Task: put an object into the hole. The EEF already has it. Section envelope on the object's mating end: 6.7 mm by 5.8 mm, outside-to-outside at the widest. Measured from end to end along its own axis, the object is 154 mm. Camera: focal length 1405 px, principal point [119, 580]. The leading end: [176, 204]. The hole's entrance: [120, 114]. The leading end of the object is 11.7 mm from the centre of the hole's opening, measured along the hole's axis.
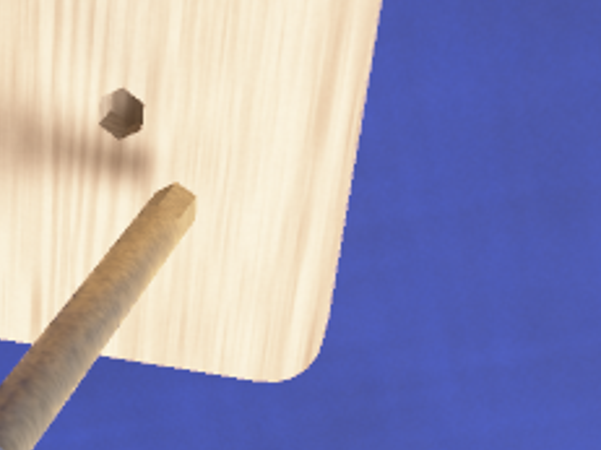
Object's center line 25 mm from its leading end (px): [125, 272]
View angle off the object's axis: 25°
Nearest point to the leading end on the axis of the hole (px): [102, 135]
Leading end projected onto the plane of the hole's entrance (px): [191, 180]
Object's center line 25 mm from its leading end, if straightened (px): [139, 264]

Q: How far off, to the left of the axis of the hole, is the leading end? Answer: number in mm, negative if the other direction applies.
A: -10.7

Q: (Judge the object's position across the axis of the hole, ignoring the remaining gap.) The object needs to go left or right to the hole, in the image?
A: Left

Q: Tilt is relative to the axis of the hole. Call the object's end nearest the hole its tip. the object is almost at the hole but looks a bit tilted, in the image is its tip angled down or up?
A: its tip is angled up.

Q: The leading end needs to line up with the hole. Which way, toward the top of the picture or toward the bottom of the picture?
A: Up

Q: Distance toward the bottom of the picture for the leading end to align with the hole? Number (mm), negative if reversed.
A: -9.0

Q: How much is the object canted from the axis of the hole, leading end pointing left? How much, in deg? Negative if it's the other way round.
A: -4

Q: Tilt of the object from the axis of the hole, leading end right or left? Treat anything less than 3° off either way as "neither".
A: Right
